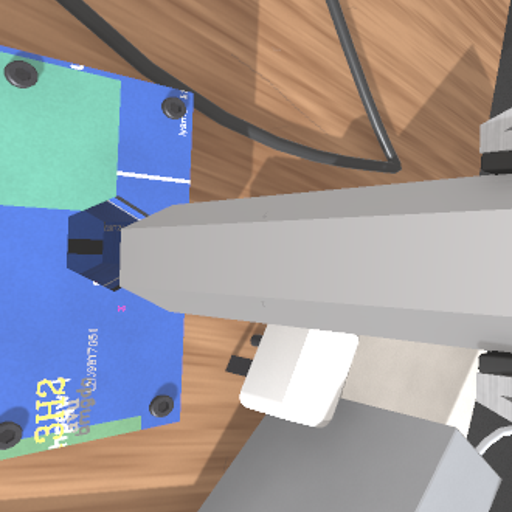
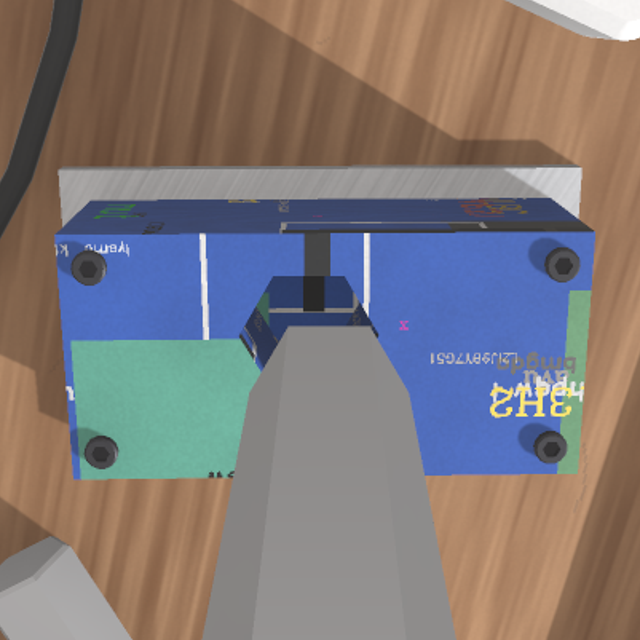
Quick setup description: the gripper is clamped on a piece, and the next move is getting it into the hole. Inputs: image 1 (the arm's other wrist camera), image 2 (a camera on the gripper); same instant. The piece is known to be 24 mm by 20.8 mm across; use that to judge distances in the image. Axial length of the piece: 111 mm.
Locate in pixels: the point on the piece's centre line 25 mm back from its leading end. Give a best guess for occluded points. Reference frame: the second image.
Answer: [329, 455]
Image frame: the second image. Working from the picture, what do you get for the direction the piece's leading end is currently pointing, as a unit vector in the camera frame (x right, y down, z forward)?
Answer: [0.00, -0.34, 0.94]
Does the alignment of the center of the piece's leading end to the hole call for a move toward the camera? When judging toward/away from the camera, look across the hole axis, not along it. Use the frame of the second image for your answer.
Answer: yes
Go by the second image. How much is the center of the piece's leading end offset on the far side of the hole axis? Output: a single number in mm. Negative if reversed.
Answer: 0.9
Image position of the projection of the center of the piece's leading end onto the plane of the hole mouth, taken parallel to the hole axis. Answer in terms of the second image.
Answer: [324, 339]
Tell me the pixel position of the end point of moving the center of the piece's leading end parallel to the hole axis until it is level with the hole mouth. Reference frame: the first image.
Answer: [112, 254]
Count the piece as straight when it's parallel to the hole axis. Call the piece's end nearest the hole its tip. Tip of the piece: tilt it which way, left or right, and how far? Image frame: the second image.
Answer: 2° to the left
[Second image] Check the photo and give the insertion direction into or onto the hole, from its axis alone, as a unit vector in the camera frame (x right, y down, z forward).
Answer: [-0.03, -0.32, 0.95]
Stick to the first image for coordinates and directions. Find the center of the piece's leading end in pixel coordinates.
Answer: [169, 258]
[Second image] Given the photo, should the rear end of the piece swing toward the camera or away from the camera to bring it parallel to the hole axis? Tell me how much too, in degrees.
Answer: 1° toward
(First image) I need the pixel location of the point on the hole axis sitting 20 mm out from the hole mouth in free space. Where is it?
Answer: [155, 245]
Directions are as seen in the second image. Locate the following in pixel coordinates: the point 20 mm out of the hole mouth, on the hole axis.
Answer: [310, 370]
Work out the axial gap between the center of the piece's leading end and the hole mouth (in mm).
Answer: 27.9
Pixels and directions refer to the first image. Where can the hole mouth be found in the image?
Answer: [116, 243]
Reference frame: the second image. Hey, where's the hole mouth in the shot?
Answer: [309, 335]
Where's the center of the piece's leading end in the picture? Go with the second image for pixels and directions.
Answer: [329, 390]
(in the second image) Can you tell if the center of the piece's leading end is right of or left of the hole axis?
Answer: right
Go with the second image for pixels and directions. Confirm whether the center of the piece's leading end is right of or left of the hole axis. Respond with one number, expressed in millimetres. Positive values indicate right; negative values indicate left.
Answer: 2.6
